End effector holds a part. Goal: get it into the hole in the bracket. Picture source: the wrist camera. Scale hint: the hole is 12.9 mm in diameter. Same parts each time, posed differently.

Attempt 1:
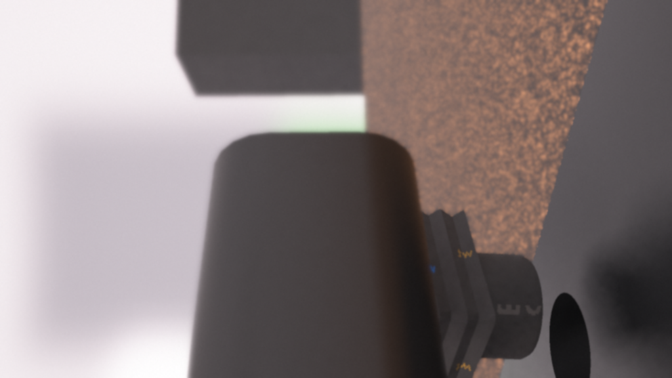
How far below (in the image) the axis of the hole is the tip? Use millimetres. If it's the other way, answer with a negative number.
-4.9

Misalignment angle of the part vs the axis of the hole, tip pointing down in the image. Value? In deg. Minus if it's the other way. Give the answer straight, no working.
3

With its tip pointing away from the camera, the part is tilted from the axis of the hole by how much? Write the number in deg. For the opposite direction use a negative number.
5

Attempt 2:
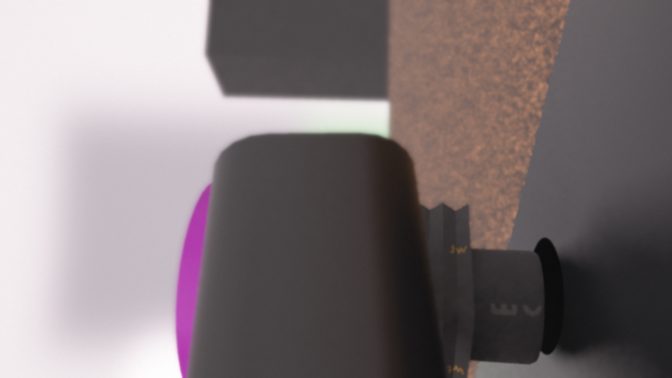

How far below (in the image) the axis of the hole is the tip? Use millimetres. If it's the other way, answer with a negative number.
1.3

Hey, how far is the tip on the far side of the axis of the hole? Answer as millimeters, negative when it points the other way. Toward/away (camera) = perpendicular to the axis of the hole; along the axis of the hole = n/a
-0.9

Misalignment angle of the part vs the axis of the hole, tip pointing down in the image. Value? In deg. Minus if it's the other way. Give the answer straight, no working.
1

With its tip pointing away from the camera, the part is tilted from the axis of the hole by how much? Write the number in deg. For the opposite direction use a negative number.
-7

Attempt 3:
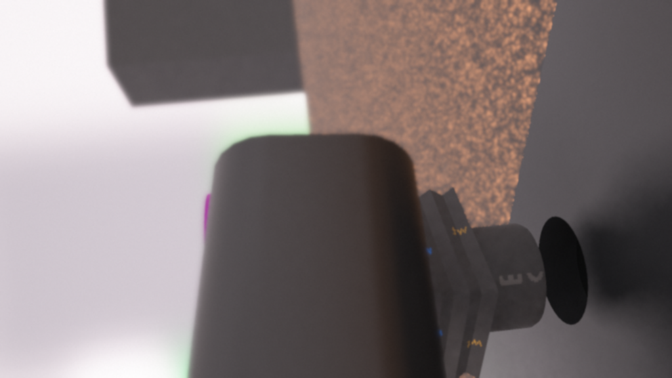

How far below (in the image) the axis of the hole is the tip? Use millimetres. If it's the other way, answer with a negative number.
0.0

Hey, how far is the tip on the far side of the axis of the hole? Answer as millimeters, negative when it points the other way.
0.0

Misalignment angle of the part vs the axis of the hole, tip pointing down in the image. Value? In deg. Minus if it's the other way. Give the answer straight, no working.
1

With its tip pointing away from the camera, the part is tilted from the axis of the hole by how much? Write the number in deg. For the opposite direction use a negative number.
0

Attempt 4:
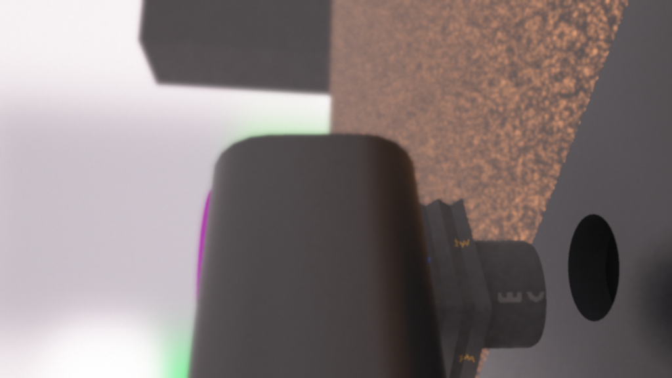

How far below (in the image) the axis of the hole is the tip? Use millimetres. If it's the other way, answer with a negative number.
3.3

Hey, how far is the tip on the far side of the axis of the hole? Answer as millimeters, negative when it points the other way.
-2.4

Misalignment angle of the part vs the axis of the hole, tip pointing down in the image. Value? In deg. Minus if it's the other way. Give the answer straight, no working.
-3

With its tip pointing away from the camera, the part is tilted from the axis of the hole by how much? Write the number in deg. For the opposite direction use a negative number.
-4

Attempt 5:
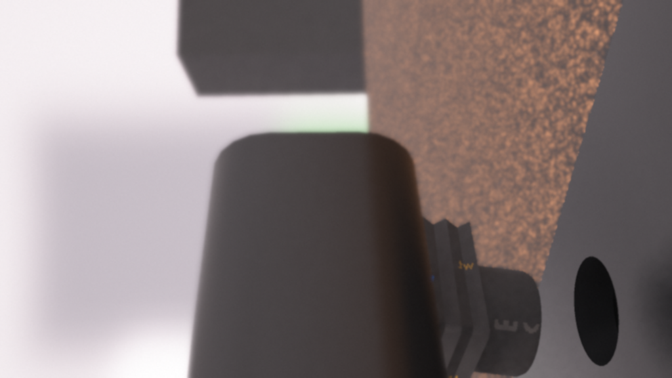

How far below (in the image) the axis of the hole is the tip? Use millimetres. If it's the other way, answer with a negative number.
1.3

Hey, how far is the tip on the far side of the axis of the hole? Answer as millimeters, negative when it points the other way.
-1.0

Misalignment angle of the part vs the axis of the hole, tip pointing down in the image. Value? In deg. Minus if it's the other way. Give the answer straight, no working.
8

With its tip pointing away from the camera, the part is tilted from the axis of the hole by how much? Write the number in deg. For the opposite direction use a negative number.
4

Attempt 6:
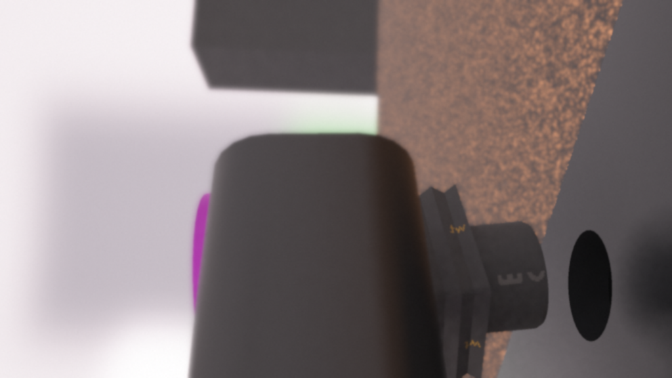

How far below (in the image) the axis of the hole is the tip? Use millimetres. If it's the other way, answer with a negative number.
-1.1

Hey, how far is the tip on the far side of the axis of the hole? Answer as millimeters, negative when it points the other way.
-1.6

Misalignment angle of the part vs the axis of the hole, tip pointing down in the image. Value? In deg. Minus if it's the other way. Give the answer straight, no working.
-8

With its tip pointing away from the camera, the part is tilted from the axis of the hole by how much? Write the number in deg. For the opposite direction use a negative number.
-2

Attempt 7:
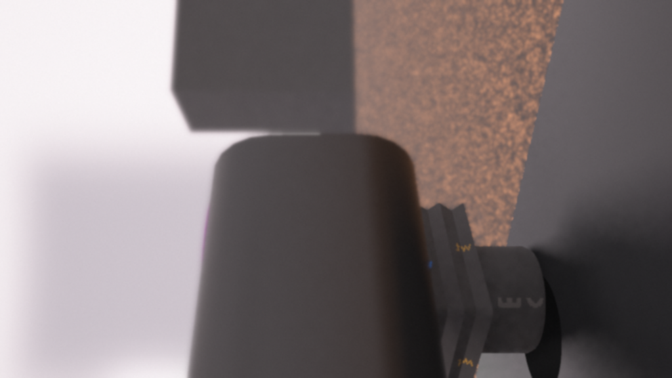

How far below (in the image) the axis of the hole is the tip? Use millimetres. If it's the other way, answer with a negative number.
-3.7

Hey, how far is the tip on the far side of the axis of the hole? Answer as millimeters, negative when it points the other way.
2.9

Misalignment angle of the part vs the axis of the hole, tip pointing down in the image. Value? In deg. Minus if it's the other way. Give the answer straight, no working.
1

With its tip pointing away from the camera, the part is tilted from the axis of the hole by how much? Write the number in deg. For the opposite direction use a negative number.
1

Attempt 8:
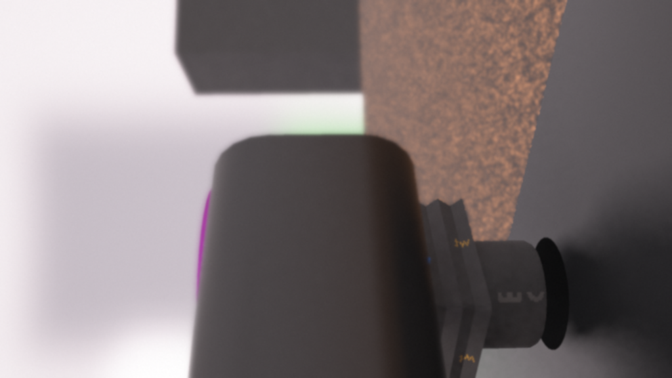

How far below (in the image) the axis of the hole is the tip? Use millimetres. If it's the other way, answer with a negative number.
0.0

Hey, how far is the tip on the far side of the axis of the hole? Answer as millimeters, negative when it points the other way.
0.0

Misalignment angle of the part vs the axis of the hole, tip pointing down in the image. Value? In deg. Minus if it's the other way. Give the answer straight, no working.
0

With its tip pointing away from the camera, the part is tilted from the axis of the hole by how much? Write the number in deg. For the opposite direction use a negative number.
0
